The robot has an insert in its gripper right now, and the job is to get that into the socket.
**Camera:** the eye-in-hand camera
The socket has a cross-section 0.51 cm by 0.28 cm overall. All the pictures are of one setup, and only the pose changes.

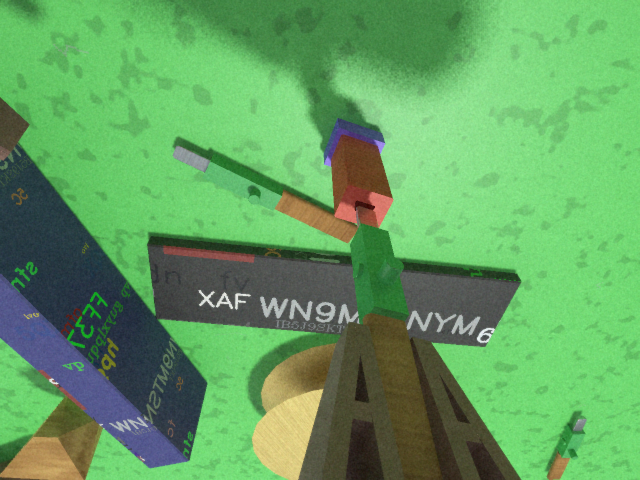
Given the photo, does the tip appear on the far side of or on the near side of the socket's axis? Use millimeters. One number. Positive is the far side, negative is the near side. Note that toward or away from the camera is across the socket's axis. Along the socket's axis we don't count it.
0.2
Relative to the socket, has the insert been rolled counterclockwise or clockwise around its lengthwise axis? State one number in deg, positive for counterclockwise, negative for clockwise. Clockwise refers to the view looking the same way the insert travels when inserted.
0
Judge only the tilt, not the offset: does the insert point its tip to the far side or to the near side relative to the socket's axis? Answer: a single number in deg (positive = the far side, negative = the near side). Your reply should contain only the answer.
0

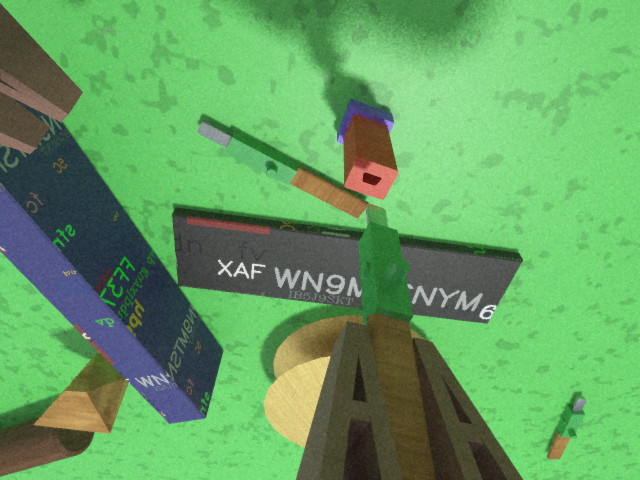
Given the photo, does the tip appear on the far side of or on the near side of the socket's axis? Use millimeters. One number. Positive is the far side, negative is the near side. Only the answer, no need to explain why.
0.0
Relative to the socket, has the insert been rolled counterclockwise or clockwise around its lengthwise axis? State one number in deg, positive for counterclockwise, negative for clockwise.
0
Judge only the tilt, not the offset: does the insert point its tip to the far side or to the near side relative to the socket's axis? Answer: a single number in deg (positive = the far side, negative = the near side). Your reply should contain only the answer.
0
